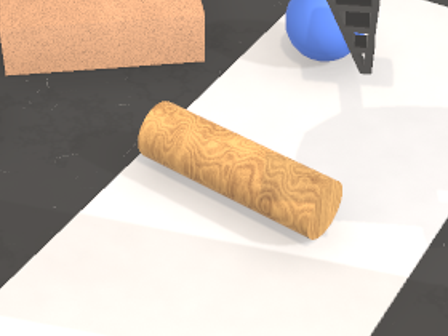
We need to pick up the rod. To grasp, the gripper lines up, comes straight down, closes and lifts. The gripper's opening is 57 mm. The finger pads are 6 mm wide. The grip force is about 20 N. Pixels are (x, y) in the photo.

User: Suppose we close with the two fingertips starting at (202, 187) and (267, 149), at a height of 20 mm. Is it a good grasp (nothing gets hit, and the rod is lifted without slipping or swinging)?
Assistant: Yes
